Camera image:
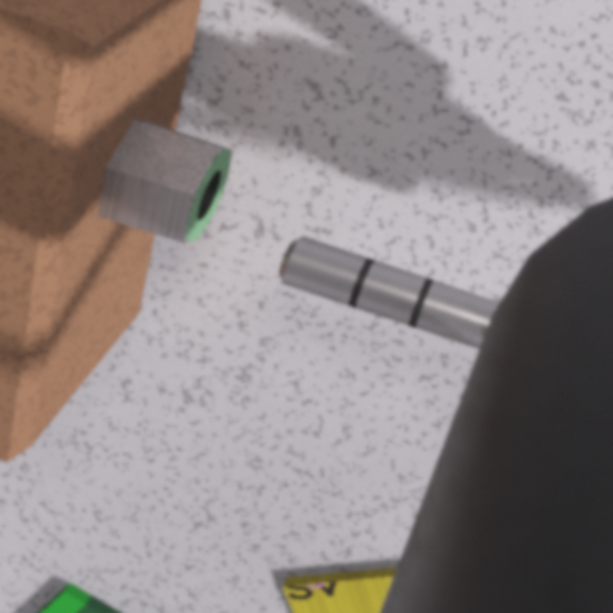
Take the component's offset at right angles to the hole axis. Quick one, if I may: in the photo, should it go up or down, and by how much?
Up, 4.3 mm
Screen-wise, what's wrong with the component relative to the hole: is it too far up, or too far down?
It's too far down on the screen.
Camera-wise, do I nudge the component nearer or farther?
farther
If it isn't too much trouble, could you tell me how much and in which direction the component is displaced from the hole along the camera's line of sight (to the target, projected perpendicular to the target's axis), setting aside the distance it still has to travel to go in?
3.5 mm toward the camera
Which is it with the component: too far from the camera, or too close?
Too close to the camera, 3.5 mm.
